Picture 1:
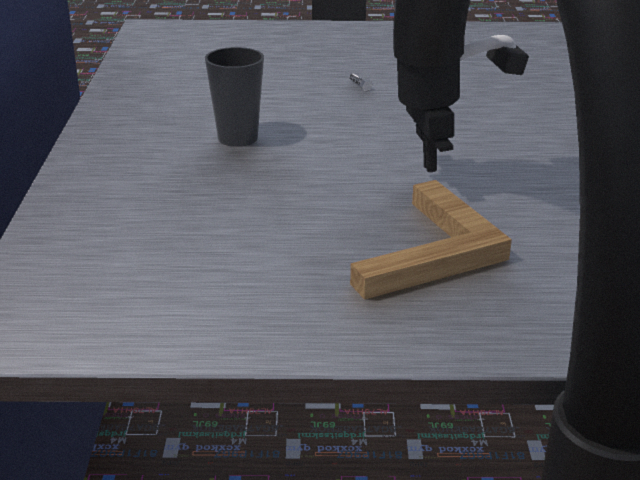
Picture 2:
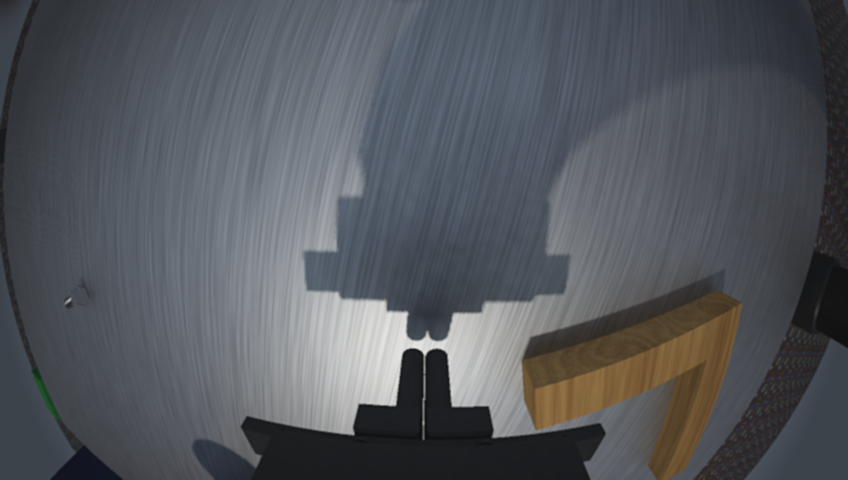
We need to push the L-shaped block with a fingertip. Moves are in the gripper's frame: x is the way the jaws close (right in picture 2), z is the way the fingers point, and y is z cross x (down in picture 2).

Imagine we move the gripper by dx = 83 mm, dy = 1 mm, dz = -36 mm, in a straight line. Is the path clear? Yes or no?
Yes
